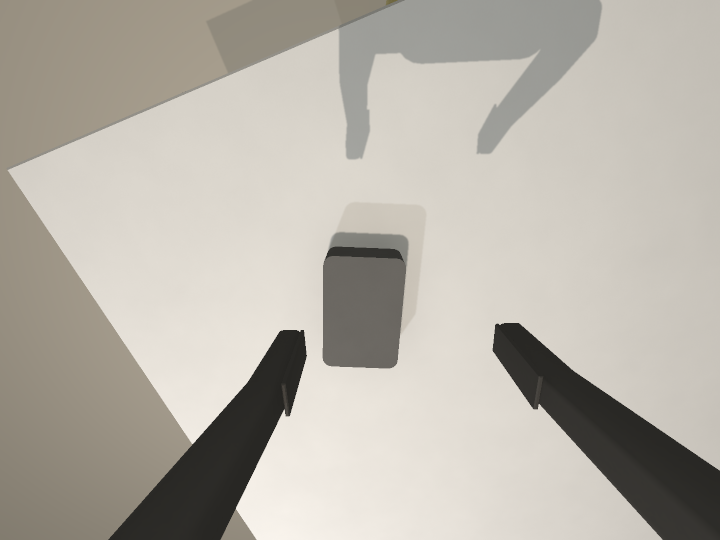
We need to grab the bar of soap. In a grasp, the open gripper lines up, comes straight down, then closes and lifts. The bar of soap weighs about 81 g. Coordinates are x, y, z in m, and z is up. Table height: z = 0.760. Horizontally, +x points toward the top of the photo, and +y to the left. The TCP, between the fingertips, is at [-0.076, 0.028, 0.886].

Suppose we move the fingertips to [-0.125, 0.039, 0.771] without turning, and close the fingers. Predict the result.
It's held firmly, and lifts cleanly.
